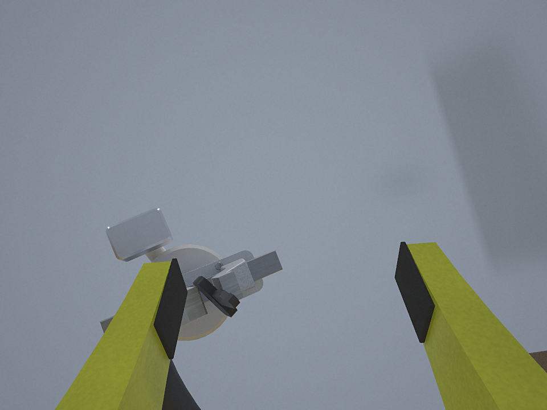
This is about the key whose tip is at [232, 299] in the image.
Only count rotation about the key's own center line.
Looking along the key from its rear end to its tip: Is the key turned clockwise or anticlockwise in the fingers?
Clockwise

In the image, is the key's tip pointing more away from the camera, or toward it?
Toward
